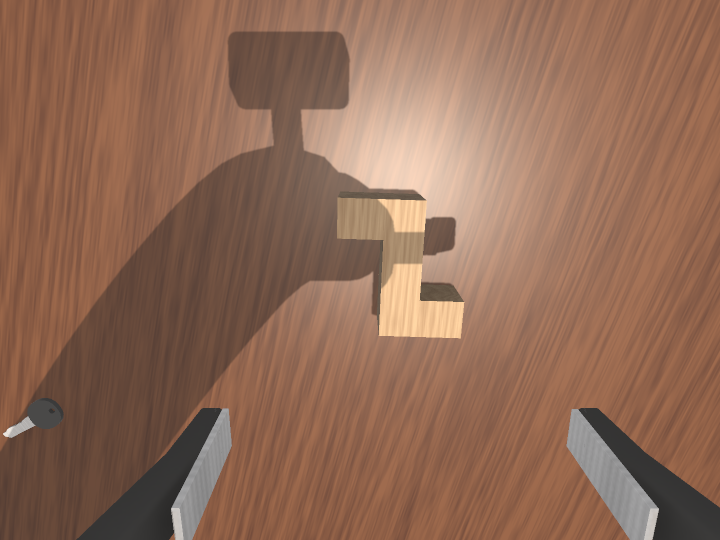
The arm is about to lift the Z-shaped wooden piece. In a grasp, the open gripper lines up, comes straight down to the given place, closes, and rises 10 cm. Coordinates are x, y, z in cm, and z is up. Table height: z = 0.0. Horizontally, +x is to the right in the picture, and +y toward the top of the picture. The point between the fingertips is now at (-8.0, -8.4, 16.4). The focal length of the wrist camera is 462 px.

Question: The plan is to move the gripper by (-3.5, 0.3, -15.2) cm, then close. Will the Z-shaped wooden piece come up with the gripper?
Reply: No.

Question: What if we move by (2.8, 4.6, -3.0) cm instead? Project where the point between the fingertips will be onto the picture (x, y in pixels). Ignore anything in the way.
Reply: (490, 227)

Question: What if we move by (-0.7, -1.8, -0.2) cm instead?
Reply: (372, 479)
